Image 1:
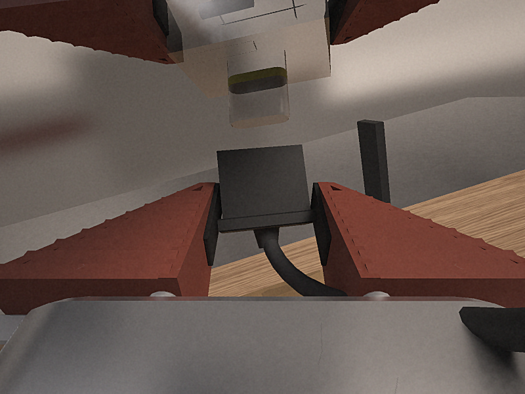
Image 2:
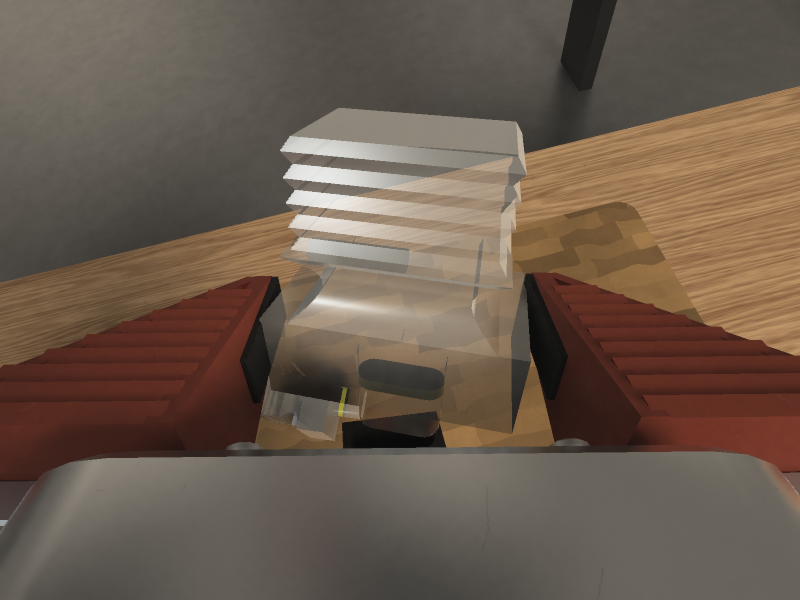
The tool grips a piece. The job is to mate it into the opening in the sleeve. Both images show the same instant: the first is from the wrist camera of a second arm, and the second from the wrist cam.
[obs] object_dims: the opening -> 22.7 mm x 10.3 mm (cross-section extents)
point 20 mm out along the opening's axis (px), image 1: (251, 96)
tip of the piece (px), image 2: (398, 421)
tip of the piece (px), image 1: (259, 122)
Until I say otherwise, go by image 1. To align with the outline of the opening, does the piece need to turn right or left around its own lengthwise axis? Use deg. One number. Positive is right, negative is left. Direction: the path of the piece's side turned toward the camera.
+20
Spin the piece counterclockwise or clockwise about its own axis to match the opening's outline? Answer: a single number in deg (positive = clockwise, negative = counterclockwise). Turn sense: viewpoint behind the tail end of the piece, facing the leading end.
-20
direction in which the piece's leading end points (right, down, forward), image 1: [0.06, 0.99, -0.15]
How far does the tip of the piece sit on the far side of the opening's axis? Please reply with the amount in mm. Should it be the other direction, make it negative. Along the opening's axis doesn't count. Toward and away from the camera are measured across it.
-3.0
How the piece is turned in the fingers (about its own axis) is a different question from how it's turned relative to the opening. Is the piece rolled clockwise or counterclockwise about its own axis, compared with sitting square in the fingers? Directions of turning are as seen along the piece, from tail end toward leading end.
clockwise
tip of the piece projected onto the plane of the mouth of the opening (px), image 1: (262, 150)
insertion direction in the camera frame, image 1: [0.11, 0.98, -0.14]
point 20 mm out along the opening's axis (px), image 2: (390, 381)
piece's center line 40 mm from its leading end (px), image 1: (253, 10)
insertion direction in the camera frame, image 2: [0.02, 0.83, 0.56]
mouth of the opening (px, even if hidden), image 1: (258, 154)
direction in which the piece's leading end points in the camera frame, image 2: [-0.03, 0.84, 0.55]
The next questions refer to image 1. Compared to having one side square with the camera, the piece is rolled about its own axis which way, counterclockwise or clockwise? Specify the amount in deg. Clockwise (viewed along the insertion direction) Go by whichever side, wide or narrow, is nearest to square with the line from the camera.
clockwise, 13°
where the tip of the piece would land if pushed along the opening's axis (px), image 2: (399, 446)
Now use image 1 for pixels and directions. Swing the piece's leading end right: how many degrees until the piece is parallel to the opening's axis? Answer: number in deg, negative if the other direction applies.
+3
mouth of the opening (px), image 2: (392, 437)
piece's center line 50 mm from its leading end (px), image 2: (408, 235)
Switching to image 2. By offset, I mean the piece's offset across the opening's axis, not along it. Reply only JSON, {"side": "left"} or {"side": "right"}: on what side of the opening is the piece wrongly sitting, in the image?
{"side": "right"}
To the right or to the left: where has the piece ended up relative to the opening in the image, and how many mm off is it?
To the right, 1.6 mm
